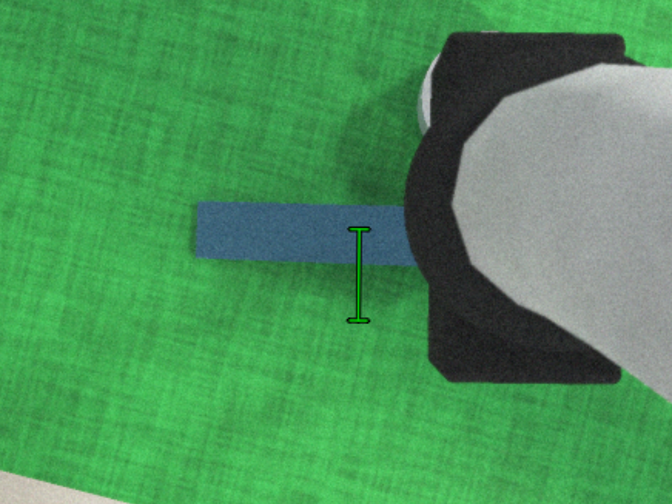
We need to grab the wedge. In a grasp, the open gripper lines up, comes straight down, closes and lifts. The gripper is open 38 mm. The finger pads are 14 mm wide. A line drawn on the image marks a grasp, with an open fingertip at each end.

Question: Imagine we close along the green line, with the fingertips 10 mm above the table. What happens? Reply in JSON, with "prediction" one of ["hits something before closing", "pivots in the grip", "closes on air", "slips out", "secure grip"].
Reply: {"prediction": "hits something before closing"}
